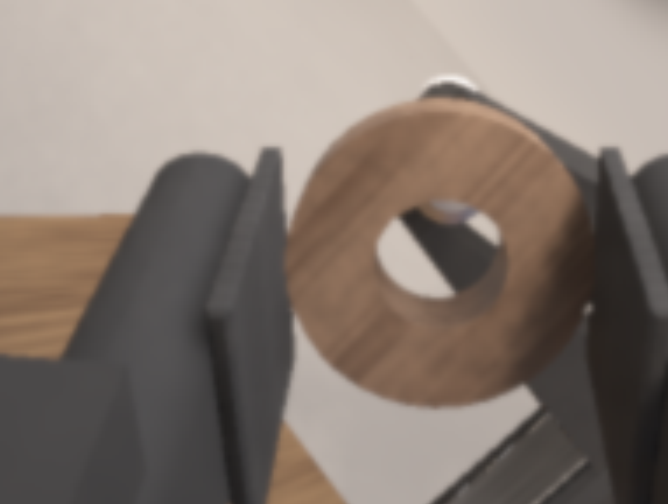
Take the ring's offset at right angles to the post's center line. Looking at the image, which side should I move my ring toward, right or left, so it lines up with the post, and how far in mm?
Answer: Right, 2 mm
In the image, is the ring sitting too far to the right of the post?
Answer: No
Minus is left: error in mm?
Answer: -2 mm
